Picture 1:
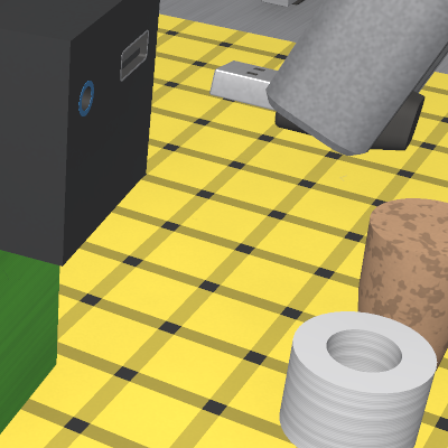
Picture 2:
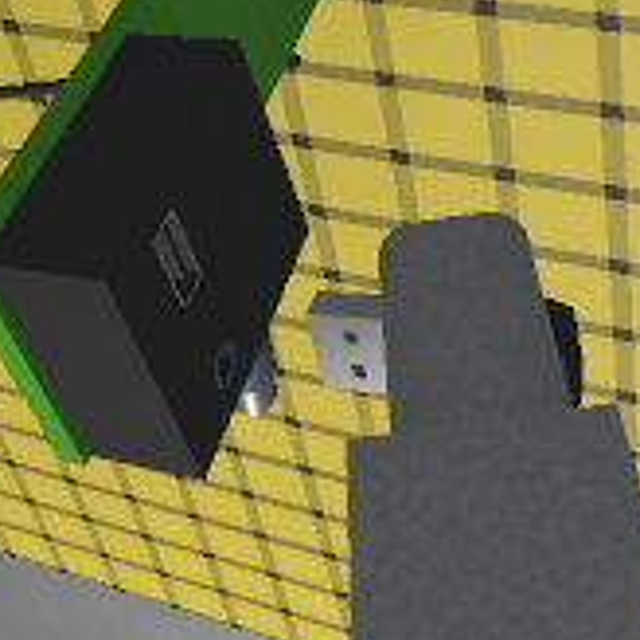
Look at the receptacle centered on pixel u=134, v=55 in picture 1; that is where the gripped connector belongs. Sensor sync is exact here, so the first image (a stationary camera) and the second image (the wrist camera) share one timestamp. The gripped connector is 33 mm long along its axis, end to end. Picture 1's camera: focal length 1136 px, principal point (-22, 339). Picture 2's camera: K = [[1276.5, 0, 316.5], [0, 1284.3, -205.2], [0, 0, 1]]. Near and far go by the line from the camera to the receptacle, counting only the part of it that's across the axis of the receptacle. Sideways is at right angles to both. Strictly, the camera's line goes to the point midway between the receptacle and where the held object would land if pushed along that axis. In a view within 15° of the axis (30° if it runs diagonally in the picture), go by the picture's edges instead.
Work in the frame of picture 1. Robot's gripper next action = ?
Swing the gripped connector's tail end 3 deg up in the image and 2 deg towards the camera, pivoting on its tip. Turn it 13 deg counterclockwise, as seen from its tail end. Move the gripped connector 1.0 mm up in the image and 9.3 mm away from the camera. Then guide it straight in.
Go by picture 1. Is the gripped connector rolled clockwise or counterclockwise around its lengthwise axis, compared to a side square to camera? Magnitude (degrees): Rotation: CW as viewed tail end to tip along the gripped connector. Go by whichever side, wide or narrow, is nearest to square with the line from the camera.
Counterclockwise, 11 deg
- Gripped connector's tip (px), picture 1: (220, 76)
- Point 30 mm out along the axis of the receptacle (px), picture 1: (291, 83)
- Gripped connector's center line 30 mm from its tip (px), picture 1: (394, 118)
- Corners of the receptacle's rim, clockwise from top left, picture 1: (122, 53), (148, 30), (146, 57), (120, 80)
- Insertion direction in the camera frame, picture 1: [-0.88, -0.27, 0.39]
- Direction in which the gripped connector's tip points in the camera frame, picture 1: [-0.89, -0.31, 0.34]
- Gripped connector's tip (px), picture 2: (319, 338)
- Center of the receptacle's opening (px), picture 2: (178, 258)
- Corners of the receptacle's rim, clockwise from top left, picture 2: (171, 210), (199, 273), (184, 305), (154, 242)
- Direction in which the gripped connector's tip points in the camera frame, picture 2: [-0.92, 0.09, 0.38]
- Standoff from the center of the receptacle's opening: 19.6 mm
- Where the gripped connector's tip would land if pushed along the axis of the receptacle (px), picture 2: (189, 318)
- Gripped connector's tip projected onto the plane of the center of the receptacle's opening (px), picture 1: (116, 57)
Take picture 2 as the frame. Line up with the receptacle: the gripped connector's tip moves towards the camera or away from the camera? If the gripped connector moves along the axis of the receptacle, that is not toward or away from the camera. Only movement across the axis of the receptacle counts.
Towards
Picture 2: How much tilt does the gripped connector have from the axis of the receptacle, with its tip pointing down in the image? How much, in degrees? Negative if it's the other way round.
3
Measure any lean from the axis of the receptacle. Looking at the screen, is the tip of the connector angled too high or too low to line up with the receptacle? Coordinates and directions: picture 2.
Too low
